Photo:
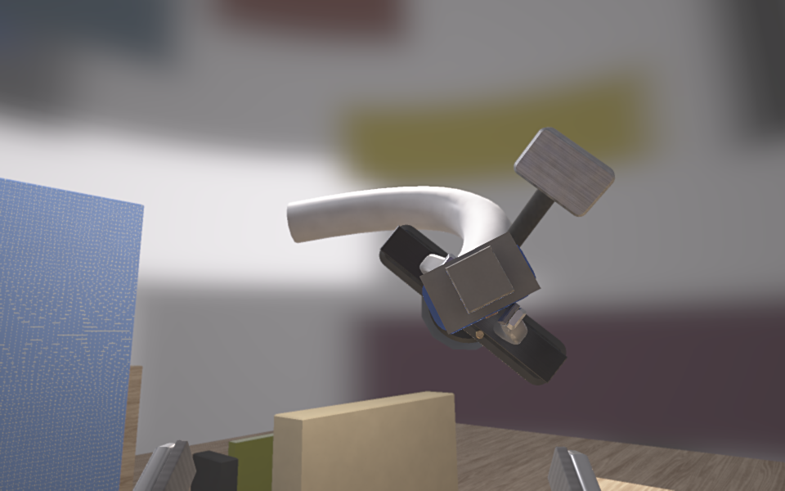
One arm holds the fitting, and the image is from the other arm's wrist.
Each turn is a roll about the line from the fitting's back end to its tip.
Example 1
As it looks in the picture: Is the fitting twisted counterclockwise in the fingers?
No

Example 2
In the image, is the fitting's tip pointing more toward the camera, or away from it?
Toward

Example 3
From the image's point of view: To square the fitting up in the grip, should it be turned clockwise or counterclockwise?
Counterclockwise
